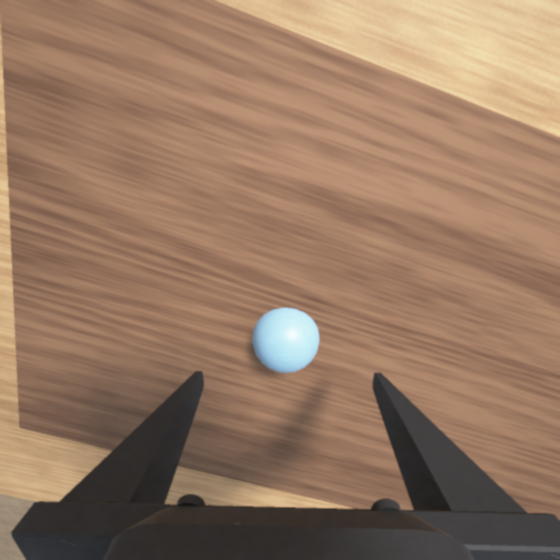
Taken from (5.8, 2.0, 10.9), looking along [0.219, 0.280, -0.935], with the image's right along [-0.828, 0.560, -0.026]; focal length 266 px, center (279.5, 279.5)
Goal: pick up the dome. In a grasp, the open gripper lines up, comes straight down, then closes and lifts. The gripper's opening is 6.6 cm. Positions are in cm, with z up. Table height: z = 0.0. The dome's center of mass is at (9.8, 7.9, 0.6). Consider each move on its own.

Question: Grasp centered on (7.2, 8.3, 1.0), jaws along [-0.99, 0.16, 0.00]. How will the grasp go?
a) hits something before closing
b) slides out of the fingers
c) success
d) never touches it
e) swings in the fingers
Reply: a

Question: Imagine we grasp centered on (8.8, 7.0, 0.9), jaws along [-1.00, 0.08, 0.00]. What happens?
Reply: It slips out as the fingers close.
